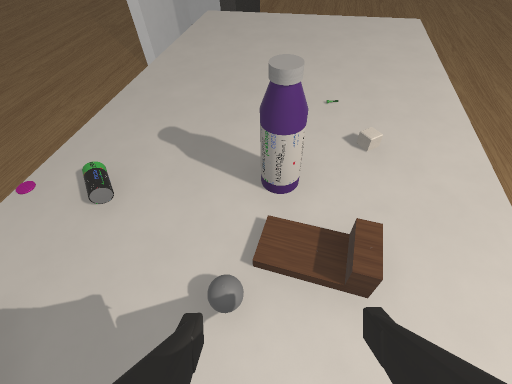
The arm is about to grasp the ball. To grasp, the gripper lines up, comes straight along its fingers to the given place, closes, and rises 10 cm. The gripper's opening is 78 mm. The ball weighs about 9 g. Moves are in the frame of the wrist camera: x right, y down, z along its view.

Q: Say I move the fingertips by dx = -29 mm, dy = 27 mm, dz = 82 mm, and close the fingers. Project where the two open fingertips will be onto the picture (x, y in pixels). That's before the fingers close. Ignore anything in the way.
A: (187, 309) and (285, 306)

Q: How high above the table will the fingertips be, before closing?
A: 21 mm

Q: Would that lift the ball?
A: No
